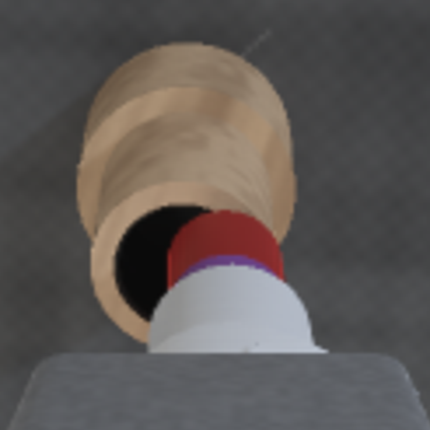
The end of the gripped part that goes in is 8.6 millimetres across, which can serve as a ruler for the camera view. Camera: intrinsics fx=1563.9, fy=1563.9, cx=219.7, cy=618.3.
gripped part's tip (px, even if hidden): [224, 262]
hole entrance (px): [183, 269]
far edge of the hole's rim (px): [182, 326]
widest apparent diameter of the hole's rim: 128 px
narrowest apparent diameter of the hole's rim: 117 px
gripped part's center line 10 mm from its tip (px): [228, 323]
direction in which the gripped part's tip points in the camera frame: [-0.03, -0.61, 0.79]
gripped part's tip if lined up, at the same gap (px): [182, 276]
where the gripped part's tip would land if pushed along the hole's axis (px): [224, 255]
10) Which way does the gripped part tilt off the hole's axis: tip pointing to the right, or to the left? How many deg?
left, 1.5°
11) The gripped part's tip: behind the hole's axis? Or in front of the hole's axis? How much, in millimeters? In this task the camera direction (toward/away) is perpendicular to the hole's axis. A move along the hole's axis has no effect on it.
in front, 1.2 mm
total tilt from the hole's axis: 2.2°
